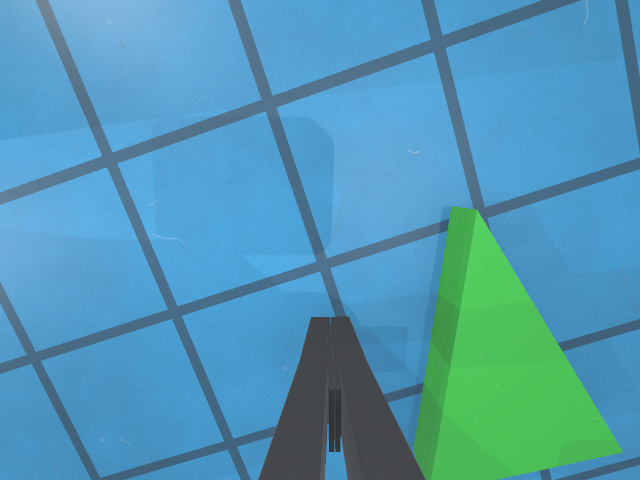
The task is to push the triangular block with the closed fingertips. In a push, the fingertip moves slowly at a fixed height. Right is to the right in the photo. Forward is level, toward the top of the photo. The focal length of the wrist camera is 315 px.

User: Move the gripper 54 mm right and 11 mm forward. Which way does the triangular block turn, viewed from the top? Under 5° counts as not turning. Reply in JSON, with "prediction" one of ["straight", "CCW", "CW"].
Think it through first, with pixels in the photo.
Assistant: The push goes from (330, 338) to (503, 305).
In the photo, it goes mostly right.
The center of mass is at (494, 377).
The push's line passes above the center of mass.
Pushing right, above the center of mass, turns it clockwise.
Answer: {"prediction": "CW"}
